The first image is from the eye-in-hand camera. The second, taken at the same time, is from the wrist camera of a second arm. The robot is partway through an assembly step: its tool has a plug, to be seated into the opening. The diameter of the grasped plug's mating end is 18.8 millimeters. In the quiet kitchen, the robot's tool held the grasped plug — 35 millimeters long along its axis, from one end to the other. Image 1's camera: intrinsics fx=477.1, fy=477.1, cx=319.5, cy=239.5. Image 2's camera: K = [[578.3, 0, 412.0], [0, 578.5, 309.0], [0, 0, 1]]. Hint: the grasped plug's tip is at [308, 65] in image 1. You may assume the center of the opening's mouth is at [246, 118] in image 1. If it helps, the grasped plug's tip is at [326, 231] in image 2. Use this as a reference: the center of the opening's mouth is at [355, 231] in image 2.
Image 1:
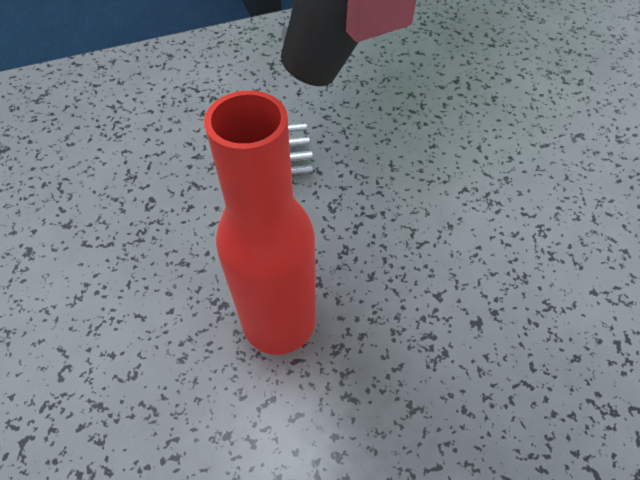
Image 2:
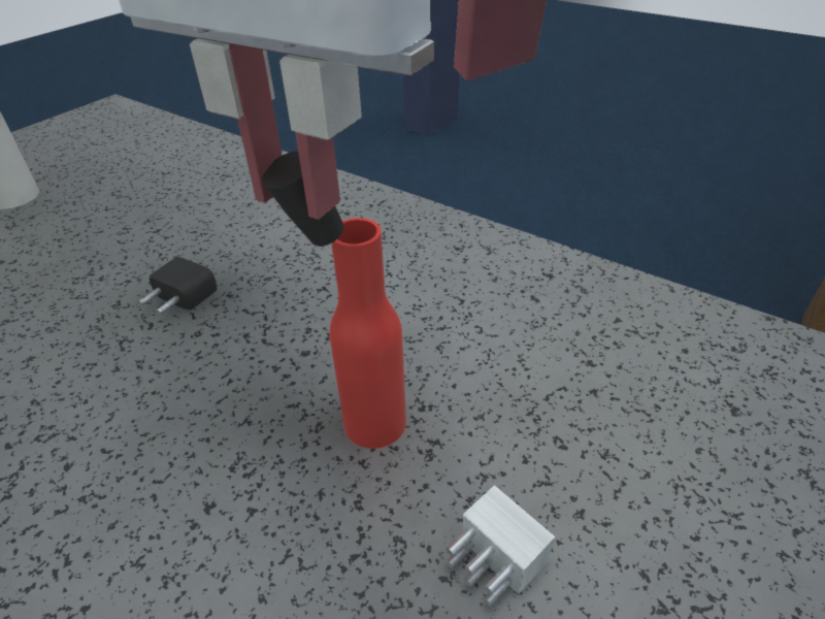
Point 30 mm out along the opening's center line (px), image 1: [229, 15]
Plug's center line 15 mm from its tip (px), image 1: [330, 15]
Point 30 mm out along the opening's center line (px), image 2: [349, 170]
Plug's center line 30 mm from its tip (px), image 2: [292, 178]
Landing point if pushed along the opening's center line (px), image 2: [329, 253]
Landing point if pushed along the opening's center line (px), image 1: [309, 97]

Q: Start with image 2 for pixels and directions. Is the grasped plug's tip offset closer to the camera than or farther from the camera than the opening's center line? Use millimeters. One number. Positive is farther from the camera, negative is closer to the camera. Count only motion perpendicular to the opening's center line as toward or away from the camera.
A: -14.8

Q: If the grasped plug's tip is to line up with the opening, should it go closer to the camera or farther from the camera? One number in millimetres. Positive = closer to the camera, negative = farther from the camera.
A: -14.8

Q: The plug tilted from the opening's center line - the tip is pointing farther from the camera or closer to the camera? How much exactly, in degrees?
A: Farther, 9°

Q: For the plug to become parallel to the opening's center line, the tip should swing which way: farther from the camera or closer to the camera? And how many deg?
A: Closer, 9°

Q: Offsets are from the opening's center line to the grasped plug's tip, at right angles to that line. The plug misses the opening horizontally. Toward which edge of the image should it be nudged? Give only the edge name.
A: right

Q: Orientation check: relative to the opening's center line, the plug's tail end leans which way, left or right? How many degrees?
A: Left, 19°

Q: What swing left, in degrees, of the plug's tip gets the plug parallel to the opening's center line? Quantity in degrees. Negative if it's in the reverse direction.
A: 19

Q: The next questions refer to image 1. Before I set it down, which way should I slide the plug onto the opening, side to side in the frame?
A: Left

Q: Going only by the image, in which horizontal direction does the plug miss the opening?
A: Rightward
